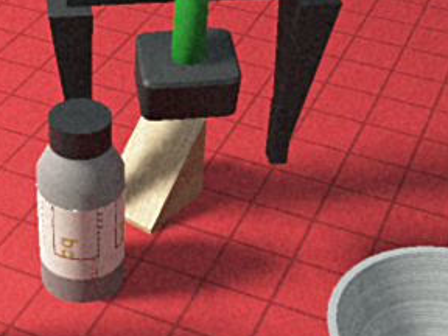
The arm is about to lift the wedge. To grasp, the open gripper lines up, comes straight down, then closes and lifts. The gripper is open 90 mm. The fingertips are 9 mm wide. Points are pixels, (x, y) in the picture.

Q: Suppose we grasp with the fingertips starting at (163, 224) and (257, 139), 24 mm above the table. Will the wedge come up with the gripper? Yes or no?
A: No
